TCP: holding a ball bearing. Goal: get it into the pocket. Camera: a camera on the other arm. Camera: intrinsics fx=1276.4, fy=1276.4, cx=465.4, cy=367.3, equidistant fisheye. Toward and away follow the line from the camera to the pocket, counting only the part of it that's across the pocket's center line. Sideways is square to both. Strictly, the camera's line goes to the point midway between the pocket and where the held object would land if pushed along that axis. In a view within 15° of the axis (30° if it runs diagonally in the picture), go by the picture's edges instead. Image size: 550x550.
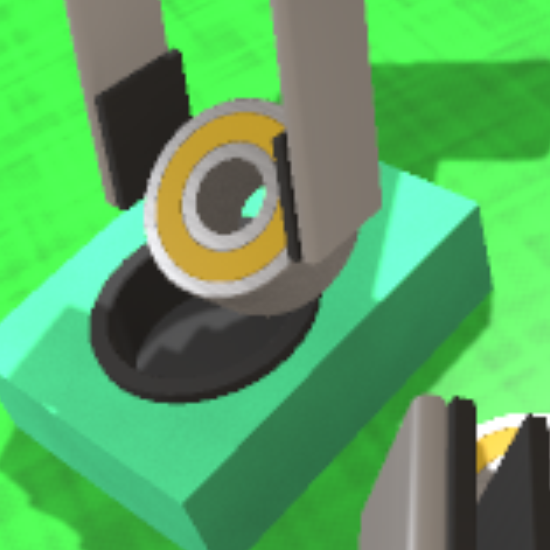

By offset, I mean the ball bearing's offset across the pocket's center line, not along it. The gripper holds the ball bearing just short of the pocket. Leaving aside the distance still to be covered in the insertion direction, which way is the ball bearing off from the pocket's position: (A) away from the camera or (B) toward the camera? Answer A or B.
A
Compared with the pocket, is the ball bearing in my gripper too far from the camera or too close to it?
It's too far from the camera.
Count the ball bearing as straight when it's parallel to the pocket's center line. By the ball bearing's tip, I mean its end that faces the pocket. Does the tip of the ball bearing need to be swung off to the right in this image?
No.
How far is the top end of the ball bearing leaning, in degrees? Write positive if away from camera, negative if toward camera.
-23°
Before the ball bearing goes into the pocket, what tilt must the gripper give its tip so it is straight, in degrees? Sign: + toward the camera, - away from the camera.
+23°
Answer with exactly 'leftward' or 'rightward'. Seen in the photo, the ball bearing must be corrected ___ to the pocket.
leftward
